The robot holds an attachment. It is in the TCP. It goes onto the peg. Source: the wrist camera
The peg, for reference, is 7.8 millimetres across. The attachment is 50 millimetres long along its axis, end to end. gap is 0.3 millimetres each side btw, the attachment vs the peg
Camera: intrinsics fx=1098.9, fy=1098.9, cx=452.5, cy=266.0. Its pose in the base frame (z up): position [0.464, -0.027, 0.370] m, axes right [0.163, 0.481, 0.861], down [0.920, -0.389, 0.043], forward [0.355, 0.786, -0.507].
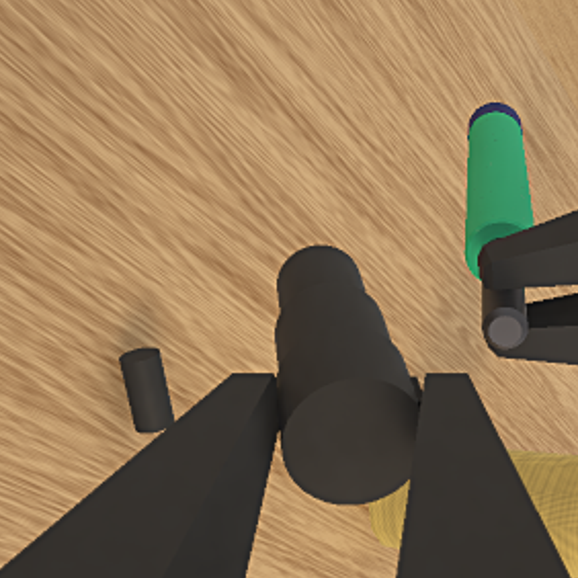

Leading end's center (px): (319, 283)
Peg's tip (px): (505, 331)
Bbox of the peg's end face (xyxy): [488, 316, 521, 346]
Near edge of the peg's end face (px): (507, 316)
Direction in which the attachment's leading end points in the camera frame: [-0.20, -0.37, 0.91]
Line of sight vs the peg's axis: 26°
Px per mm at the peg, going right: 5.9
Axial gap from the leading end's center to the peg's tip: 2 mm
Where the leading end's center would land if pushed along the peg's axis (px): (320, 279)
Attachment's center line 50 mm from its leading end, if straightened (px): (263, 444)

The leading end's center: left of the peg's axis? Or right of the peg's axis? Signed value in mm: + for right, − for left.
-32

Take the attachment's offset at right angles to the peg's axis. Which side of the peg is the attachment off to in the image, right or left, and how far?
Left, 32 mm

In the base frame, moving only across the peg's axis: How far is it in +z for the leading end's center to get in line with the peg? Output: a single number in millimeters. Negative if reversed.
25

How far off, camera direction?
5 mm too close to the camera.

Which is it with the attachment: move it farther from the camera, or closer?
Move it farther from the camera, 5 mm.

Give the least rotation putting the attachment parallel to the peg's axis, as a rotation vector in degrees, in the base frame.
[13, -1, -2]

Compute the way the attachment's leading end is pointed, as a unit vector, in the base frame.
[-0.05, 0.76, -0.65]

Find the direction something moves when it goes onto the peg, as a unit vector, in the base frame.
[-0.02, 0.88, -0.47]
